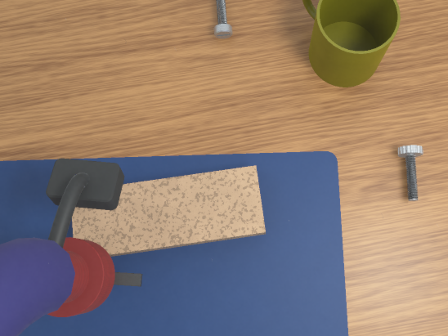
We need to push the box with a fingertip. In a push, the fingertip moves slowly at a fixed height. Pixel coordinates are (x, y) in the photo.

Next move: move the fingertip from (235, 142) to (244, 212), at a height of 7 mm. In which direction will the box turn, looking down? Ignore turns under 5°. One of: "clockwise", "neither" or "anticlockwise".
clockwise
